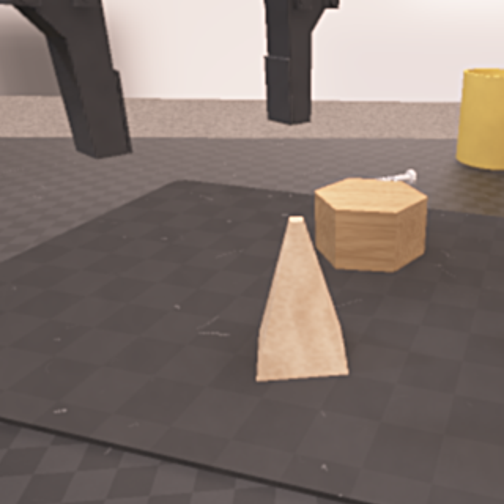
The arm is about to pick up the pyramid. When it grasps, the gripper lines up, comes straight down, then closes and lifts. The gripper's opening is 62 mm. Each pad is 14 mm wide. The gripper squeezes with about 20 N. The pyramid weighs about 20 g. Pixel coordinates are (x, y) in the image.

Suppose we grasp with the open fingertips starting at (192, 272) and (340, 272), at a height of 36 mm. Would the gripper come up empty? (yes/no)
no
